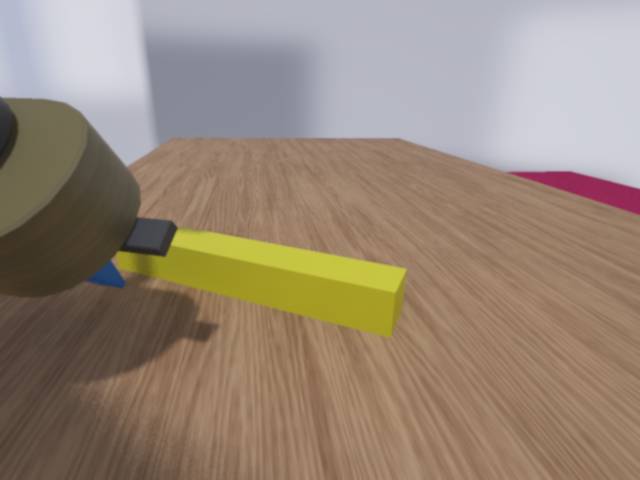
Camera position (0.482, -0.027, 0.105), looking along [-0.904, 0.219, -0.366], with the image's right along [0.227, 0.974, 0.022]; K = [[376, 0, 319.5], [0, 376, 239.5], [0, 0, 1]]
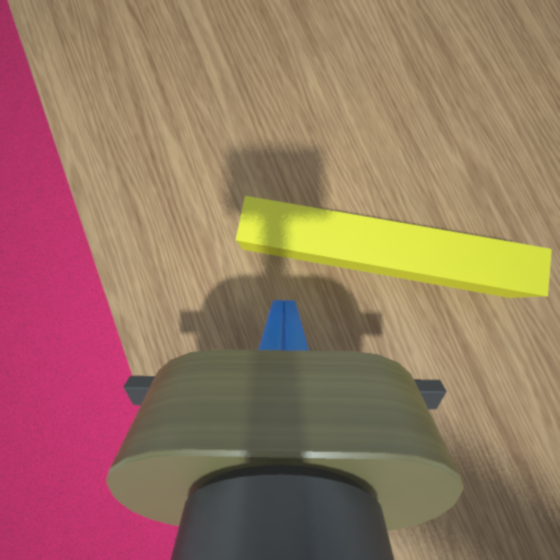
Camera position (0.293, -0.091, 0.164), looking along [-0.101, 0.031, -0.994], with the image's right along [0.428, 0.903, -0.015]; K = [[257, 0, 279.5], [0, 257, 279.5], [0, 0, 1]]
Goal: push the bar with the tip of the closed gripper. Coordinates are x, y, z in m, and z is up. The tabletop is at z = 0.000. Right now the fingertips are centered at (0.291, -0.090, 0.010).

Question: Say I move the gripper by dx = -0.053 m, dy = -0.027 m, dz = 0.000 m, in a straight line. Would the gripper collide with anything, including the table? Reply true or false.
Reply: false

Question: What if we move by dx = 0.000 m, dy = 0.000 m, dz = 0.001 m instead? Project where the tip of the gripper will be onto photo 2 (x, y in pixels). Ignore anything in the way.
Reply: (283, 302)

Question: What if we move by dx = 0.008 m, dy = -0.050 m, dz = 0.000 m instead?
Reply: (212, 351)

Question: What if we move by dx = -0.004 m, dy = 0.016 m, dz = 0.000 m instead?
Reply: (304, 284)

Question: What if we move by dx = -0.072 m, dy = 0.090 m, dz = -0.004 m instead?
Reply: (361, 141)

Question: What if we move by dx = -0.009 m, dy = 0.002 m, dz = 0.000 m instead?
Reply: (280, 287)
